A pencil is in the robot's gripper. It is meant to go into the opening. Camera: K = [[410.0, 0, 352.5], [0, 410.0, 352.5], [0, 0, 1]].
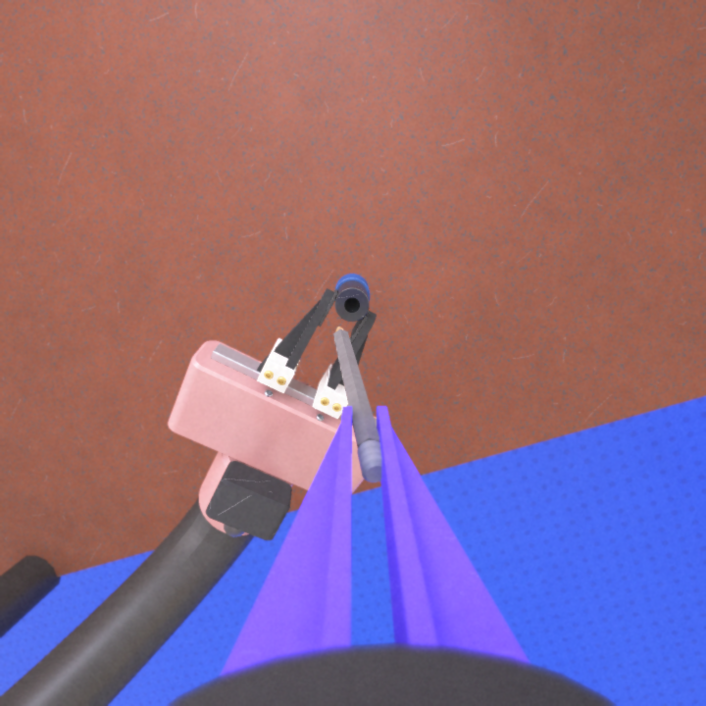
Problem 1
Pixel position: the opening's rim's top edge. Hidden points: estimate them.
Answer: (352, 297)
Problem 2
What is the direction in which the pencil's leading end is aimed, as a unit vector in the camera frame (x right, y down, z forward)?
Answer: [-0.13, -0.43, 0.89]
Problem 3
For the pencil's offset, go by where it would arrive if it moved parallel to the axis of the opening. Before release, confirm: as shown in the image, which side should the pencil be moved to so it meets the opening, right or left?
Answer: Right
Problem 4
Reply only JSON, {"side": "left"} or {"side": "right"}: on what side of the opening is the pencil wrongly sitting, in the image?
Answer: {"side": "left"}
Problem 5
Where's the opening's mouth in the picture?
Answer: (352, 305)
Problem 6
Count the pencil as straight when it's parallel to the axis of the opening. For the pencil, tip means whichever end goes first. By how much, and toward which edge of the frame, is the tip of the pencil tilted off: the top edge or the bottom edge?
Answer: 7° toward the top edge
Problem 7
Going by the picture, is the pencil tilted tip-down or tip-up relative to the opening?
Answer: tip-up
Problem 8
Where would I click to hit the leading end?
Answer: (338, 326)
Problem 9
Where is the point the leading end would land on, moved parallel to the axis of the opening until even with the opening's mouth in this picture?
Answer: (339, 319)
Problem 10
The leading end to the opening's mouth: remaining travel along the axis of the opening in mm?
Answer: Can't tell exactly when looking along the axis: about 2 to 24 mm. A side view would settle it.
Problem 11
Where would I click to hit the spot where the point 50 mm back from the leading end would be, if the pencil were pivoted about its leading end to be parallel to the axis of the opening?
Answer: (334, 359)
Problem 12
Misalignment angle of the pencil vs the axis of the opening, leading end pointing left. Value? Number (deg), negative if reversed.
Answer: +7
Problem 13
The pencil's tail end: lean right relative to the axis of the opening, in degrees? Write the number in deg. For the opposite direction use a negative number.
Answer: +7
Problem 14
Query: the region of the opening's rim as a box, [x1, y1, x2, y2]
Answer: [344, 297, 359, 312]
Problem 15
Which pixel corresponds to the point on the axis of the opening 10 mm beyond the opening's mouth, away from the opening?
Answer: (352, 309)
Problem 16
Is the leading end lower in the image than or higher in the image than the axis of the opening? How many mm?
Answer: lower, 7.7 mm
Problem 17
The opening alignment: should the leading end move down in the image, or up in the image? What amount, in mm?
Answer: up, 7.7 mm
